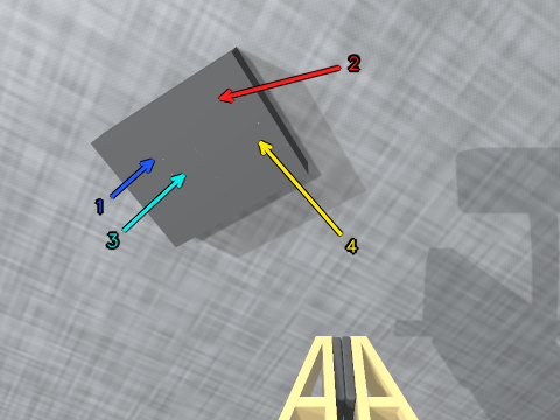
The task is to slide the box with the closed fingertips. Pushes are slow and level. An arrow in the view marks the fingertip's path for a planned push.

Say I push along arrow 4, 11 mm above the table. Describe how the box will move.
It slides, and turns counterclockwise by about 20° (seen from above).
